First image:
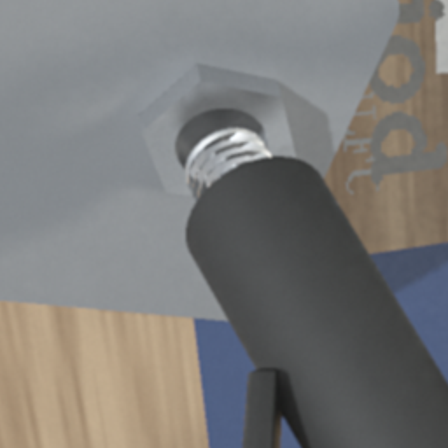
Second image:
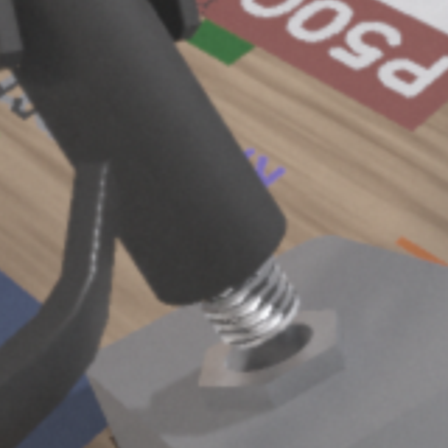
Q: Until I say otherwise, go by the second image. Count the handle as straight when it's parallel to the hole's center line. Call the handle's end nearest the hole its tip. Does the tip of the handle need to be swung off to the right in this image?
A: No.
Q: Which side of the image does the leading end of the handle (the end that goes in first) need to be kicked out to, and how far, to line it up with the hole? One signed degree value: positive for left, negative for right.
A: 10°
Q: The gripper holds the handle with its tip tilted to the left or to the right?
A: The tip is tilted to the right.
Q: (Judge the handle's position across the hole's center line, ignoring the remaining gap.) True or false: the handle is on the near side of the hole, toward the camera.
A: True
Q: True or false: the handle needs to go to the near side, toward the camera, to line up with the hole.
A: False
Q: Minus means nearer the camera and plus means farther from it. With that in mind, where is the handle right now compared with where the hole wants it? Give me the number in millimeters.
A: -1 mm
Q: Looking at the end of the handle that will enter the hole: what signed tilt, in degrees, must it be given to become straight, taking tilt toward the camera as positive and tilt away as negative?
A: 9°
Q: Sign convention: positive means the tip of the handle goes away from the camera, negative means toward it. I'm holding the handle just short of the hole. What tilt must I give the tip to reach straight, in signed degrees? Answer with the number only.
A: -9
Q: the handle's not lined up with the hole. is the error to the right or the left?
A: to the right
